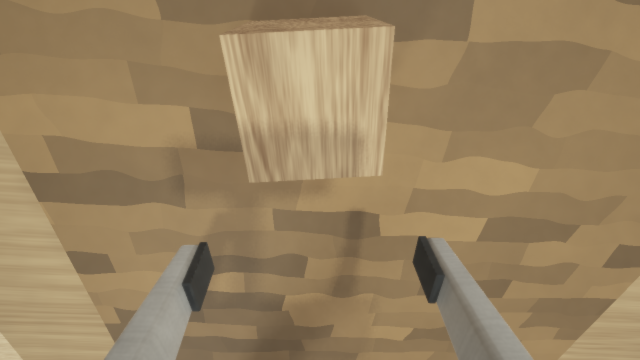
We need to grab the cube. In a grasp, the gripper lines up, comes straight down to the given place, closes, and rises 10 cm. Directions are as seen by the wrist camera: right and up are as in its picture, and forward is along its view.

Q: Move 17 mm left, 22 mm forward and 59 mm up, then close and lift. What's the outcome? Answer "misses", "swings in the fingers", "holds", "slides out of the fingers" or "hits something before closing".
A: hits something before closing

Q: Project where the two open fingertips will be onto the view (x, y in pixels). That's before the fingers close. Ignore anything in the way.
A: [190, 95] and [356, 93]
